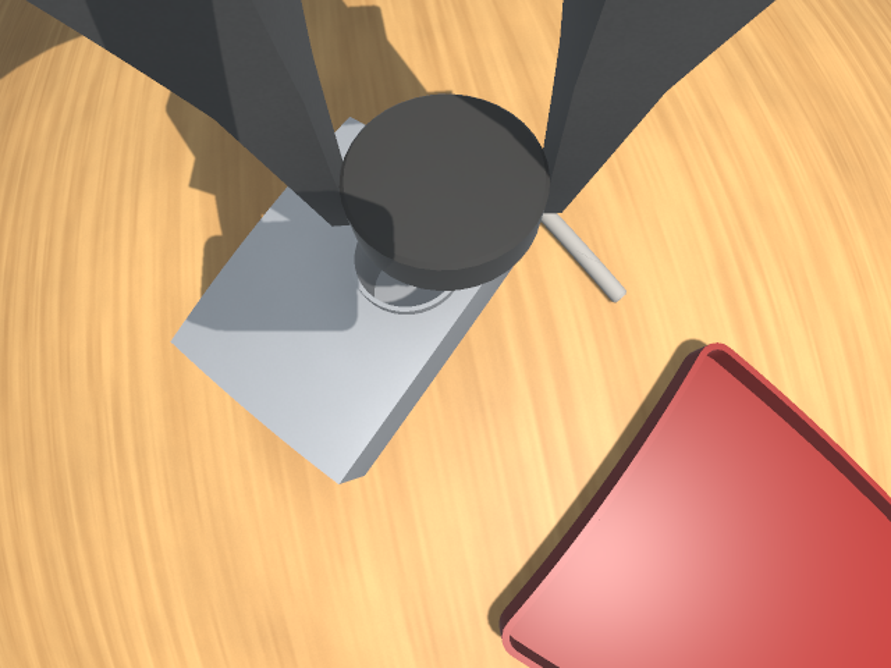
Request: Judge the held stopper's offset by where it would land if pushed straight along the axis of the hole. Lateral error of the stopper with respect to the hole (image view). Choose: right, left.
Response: Right
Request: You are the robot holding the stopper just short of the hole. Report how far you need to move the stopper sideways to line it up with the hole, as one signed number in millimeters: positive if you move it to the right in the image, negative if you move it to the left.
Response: -11.8 mm
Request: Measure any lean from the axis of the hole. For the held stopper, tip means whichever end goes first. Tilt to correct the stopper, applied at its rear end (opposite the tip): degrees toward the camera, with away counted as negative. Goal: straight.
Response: 2°
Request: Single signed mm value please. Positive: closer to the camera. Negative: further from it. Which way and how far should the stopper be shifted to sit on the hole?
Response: -3.8
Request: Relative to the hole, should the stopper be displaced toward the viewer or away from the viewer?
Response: Away from the viewer
